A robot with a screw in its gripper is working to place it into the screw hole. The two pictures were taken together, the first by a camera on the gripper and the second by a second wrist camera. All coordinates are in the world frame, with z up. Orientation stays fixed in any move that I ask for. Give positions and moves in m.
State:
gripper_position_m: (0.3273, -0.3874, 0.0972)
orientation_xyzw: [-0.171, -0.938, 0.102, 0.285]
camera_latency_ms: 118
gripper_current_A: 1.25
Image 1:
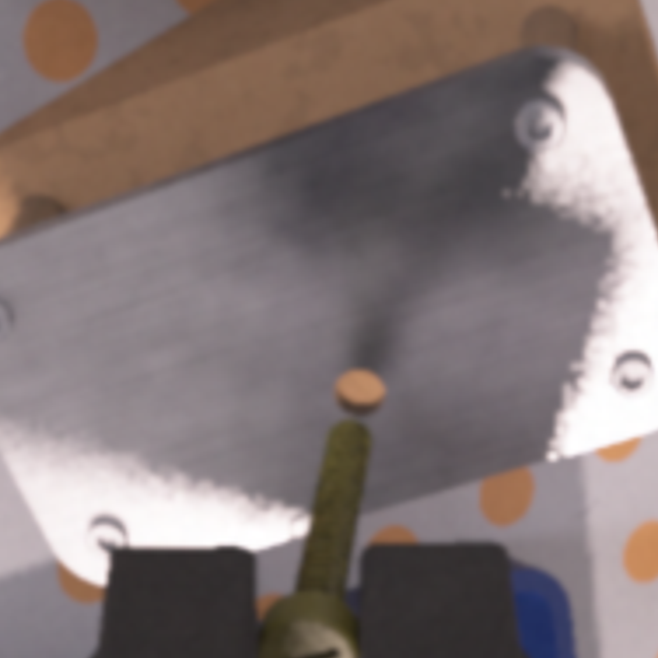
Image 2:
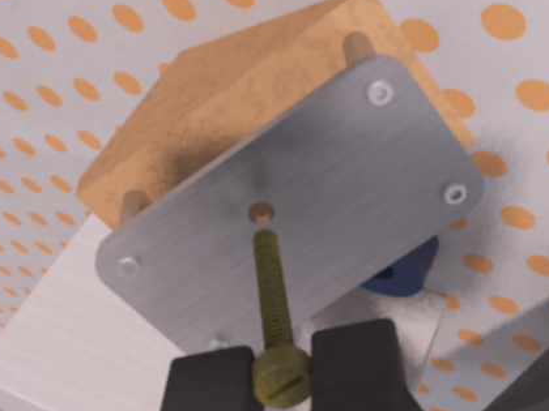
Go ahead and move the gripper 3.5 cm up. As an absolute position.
(0.3273, -0.3874, 0.1322)
